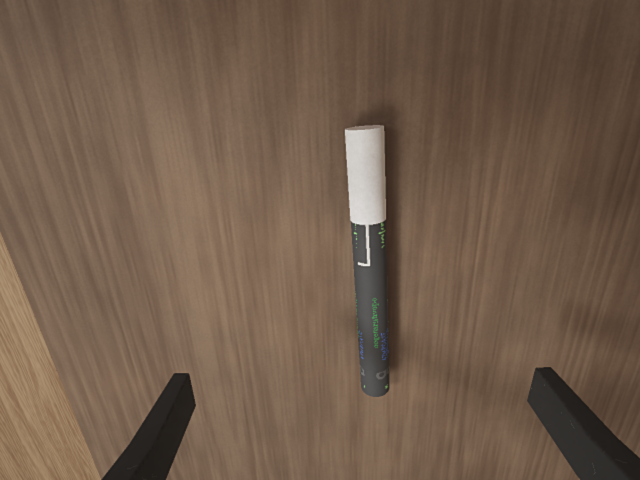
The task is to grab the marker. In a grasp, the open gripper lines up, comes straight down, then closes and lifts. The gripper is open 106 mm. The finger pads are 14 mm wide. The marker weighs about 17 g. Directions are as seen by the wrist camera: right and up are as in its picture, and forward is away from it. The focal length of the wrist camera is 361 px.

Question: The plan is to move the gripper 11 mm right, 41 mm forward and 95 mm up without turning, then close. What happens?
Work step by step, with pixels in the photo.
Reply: Open fingertips: (253, 129) and (501, 122)
Their height above the table: 3 mm
Way in: clear.
The fingers overlap it by 13 mm from their tips.
Width at the pads: 15 mm
Once gripped, the pads press on it head-on.
Weight: about 17 g
Center of mass: (370, 275), 68 mm horizontally from the middle of where it's gripped
The pads can hold that.
Answer: It's held firmly, and lifts cleanly.
